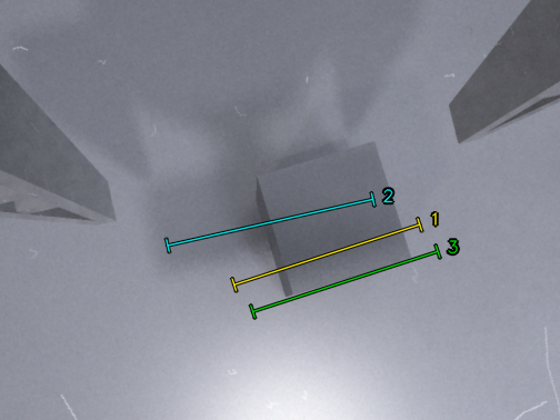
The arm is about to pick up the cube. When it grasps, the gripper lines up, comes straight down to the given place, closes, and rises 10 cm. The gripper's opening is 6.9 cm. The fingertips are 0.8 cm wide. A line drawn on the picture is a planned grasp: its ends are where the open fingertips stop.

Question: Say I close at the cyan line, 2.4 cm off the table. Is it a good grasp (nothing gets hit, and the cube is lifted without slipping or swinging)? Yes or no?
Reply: No
